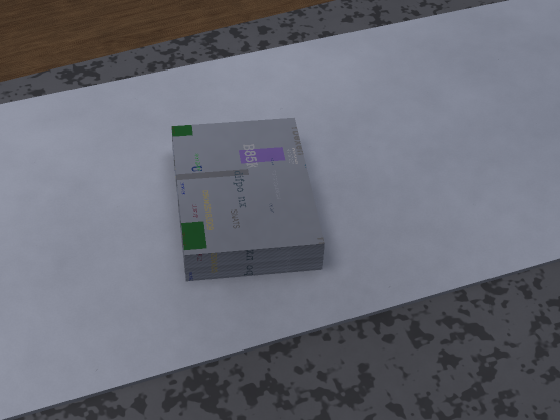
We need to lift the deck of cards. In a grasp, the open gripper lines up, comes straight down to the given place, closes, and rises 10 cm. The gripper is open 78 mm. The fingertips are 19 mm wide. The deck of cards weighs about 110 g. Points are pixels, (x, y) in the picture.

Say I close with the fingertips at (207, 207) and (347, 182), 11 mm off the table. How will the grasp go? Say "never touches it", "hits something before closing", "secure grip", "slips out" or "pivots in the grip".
hits something before closing
